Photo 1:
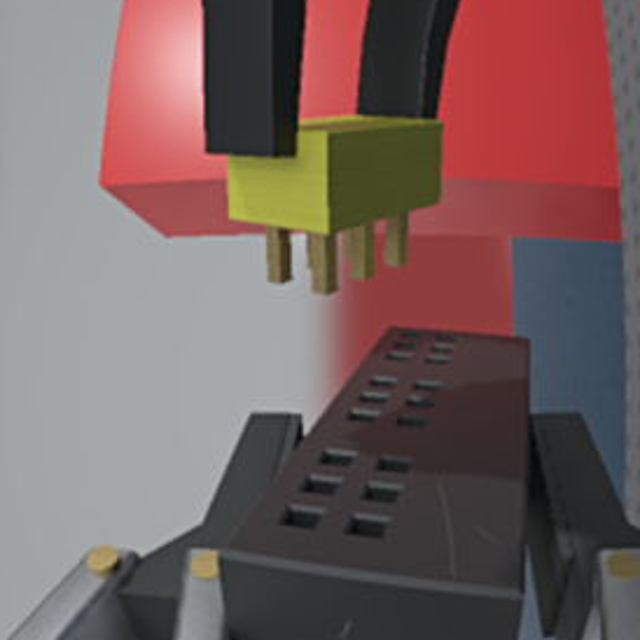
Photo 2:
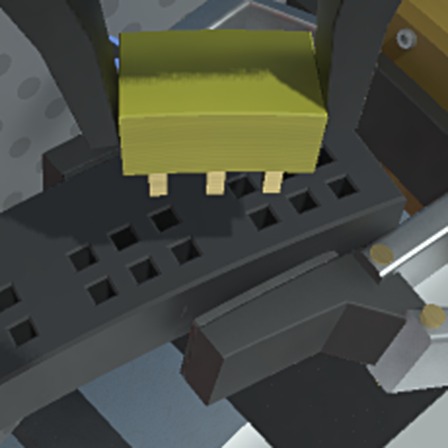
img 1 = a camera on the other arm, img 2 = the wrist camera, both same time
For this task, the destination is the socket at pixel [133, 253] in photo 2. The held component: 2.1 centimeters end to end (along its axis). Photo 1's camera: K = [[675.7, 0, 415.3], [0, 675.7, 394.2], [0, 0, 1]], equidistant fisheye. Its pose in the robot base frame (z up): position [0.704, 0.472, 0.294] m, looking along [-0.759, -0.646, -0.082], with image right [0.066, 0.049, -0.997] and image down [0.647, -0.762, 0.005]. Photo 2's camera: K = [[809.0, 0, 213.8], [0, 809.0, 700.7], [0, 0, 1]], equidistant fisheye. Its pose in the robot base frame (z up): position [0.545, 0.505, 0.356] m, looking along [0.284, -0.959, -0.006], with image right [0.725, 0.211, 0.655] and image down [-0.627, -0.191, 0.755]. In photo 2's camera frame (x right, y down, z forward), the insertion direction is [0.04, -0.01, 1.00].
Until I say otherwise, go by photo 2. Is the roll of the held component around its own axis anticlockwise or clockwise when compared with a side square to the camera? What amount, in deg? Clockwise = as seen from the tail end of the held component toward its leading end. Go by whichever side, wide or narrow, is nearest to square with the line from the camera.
6 deg anticlockwise

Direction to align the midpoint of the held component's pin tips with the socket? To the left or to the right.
Left

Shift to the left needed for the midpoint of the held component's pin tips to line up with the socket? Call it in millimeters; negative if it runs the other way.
+14.7

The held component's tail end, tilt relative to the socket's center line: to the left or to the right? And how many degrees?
5 deg right

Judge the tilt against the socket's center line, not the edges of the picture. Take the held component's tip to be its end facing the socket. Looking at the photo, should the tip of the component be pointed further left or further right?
It should be pointed further right.

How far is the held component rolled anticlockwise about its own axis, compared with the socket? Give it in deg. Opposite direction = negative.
-24

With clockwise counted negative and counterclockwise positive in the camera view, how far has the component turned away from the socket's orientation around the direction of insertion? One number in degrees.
-24°

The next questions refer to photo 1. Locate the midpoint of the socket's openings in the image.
[396, 400]

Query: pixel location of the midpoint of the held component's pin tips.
[340, 271]

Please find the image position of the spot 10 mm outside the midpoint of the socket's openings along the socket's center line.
[398, 343]

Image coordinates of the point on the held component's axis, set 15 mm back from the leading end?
[339, 166]

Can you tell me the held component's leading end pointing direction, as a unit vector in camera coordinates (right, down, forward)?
[-0.03, 0.89, 0.45]

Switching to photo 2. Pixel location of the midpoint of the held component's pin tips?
[212, 167]

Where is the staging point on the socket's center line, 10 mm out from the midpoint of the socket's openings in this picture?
[124, 223]

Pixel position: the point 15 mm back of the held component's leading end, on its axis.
[217, 99]

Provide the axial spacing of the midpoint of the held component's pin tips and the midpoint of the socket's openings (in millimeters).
24.0

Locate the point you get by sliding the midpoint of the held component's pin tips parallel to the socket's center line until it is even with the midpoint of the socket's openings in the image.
[218, 247]

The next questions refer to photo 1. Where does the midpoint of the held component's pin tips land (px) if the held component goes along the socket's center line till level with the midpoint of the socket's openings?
[340, 428]
